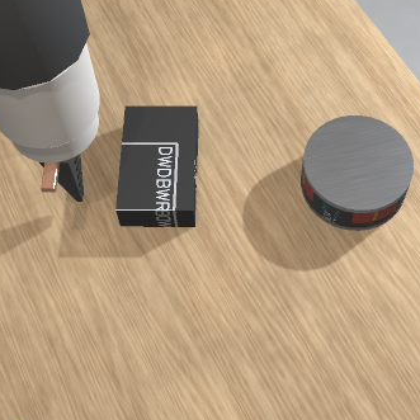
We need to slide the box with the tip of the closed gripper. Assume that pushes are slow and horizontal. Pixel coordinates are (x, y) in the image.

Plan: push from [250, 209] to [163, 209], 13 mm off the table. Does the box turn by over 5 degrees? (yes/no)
yes
